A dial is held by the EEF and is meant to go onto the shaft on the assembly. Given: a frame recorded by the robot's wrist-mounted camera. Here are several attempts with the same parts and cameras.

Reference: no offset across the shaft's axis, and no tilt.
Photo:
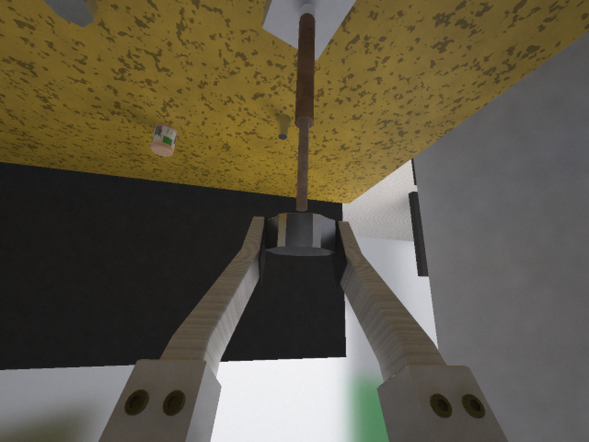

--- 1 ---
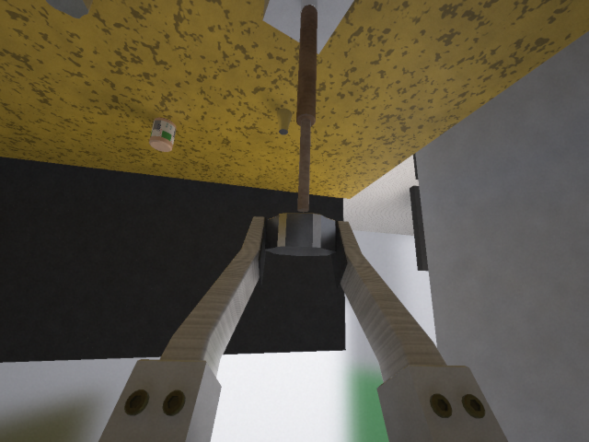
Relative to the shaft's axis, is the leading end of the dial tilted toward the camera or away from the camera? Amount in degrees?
away, 2°
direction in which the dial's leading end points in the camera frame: [0.04, -0.96, 0.27]
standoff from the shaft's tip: 6.4 mm

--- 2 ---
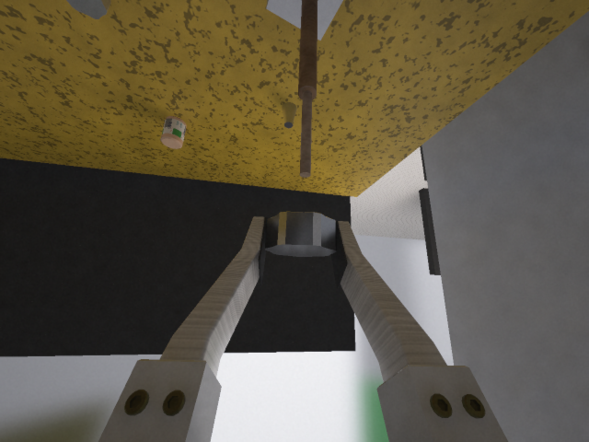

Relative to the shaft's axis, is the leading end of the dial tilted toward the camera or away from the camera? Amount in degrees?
away, 2°
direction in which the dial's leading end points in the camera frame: [0.04, -0.95, 0.31]
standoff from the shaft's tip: 25.4 mm

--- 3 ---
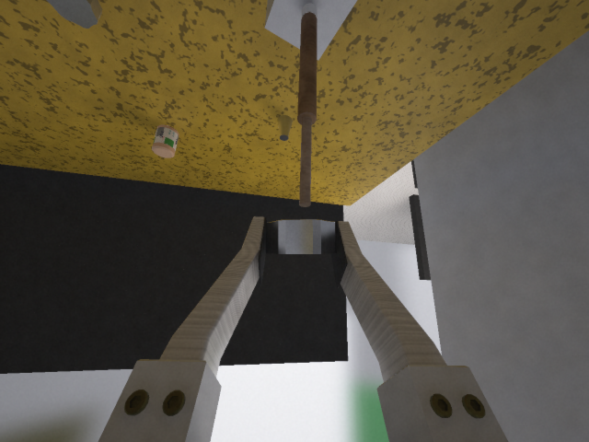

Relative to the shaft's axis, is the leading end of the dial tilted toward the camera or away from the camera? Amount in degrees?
toward, 10°
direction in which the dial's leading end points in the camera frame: [-0.01, -0.99, 0.12]
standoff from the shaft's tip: 9.5 mm

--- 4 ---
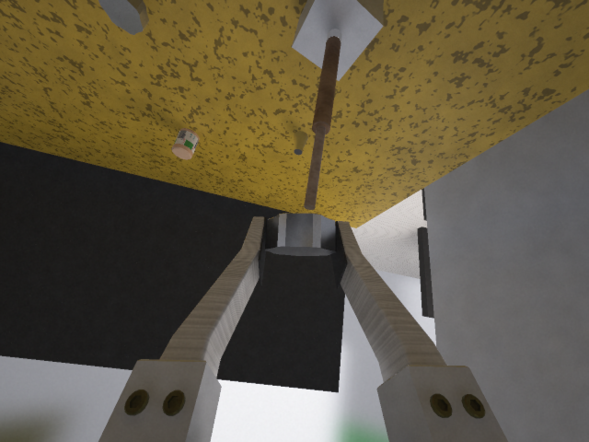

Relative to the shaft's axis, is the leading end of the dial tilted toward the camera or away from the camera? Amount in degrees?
toward, 6°
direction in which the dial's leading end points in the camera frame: [0.04, -0.96, 0.27]
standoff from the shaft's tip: 8.5 mm

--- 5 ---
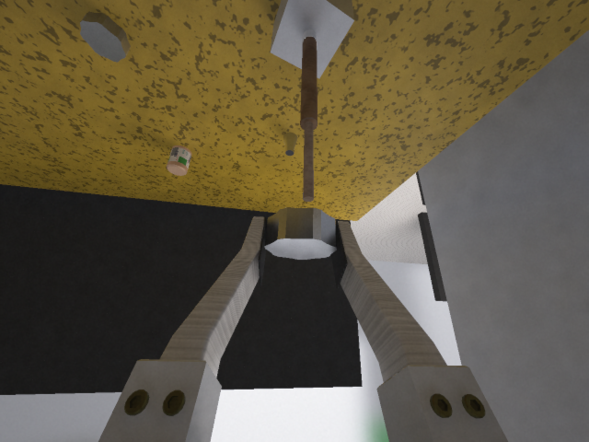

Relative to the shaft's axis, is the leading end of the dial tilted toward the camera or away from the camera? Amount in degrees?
away, 2°
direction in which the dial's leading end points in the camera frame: [0.04, -0.91, 0.42]
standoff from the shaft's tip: 13.8 mm

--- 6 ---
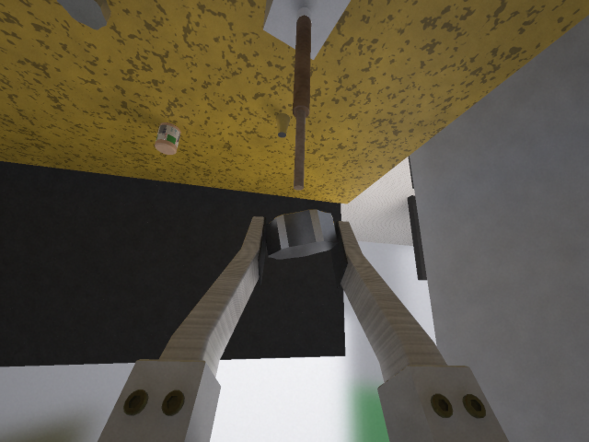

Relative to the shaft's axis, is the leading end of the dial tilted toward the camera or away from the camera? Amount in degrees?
away, 1°
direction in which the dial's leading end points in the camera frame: [-0.17, -0.93, 0.31]
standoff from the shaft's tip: 22.6 mm

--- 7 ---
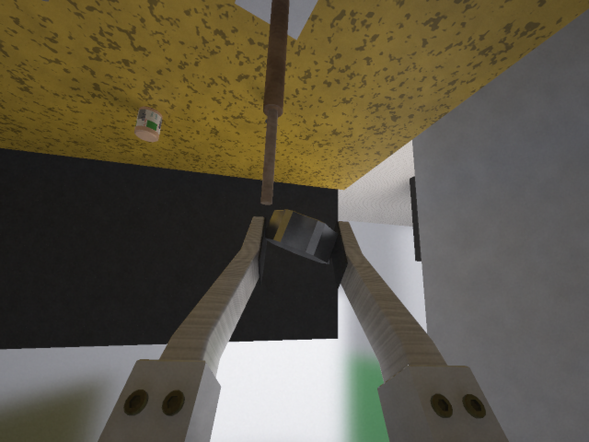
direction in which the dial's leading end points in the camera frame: [0.37, -0.91, 0.20]
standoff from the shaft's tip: 9.5 mm
